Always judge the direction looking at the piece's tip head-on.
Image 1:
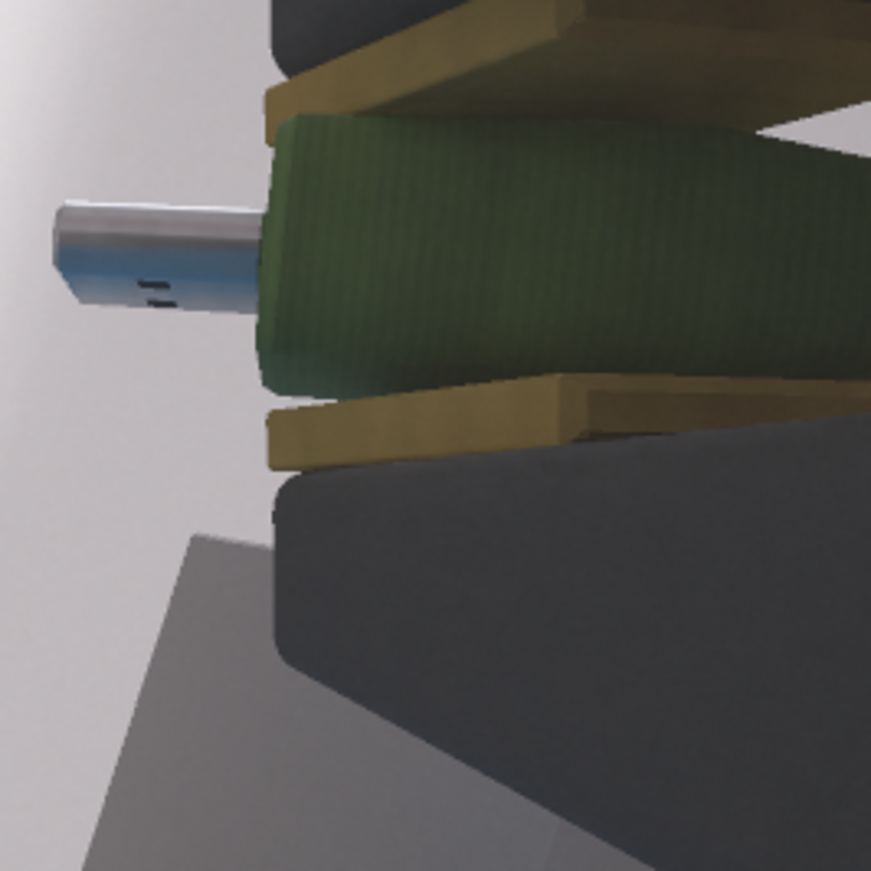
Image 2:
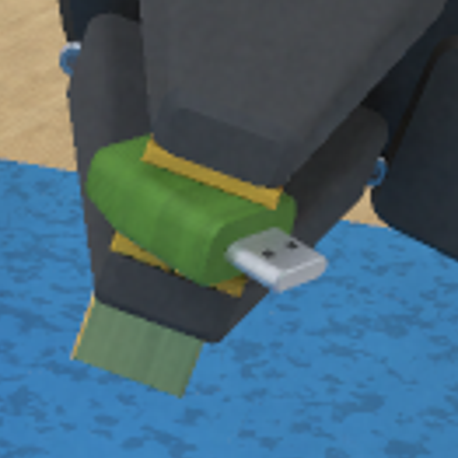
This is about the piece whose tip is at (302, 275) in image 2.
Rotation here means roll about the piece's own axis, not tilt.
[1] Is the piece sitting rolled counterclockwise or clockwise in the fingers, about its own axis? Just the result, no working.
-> counterclockwise
